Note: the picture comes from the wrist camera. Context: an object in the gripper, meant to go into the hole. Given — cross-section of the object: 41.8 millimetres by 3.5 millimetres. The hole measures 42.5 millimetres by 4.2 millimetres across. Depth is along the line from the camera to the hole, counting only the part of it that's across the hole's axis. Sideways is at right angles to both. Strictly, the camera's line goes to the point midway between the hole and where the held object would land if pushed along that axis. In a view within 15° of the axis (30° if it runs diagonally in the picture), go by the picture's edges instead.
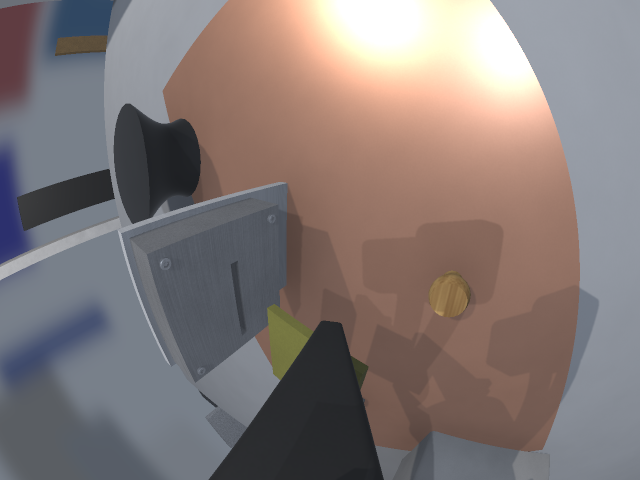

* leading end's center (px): (273, 343)
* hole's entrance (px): (239, 301)
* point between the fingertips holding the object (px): (325, 371)
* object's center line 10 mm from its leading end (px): (289, 357)
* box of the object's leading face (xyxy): [266, 303, 278, 373]
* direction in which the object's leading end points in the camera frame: [-0.76, -0.32, 0.57]
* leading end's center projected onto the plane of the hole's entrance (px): (232, 317)
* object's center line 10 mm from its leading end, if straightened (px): (292, 354)

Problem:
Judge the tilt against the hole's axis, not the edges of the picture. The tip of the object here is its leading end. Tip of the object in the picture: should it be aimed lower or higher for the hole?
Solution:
lower

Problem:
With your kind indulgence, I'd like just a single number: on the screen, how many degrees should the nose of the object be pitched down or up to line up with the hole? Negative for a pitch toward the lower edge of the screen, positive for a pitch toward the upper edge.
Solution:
-8°

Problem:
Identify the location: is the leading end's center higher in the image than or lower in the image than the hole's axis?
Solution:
lower

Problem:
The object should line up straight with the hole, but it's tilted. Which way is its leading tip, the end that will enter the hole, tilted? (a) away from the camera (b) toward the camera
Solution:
a

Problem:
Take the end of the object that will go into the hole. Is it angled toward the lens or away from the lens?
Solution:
Away from the lens
